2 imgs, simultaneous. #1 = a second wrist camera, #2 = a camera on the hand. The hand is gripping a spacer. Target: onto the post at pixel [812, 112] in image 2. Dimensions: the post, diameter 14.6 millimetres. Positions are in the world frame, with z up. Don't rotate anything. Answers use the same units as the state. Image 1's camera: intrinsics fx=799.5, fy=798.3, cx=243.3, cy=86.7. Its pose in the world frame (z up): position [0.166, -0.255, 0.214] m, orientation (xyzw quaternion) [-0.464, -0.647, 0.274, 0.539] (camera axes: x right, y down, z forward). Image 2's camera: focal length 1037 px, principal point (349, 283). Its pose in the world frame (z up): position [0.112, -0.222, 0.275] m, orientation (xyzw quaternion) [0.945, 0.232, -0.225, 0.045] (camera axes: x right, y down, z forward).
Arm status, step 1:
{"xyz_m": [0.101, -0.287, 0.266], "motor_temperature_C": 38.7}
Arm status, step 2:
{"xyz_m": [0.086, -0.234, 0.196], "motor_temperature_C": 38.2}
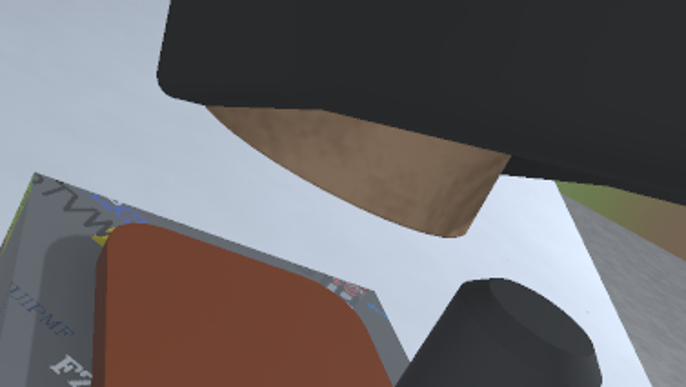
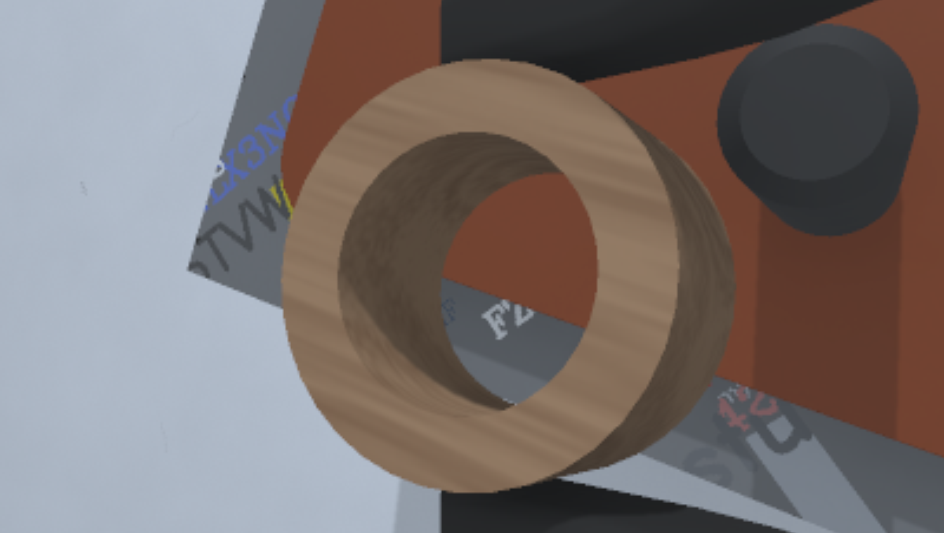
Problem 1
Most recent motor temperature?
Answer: 38.2 C

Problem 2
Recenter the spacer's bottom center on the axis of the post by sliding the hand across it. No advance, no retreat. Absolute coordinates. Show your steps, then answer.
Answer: Now at [0.086, -0.234, 0.196]
Move by [0.012, 0.022, 0.000]
x: 0.086 + 0.012 = 0.098
y: -0.234 + 0.022 = -0.212
z: 0.196 + 0.000 = 0.196
So: [0.098, -0.212, 0.196]

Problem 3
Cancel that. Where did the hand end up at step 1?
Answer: [0.101, -0.287, 0.266]

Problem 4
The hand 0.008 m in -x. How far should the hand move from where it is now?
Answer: [-0.008, 0.000, 0.000]
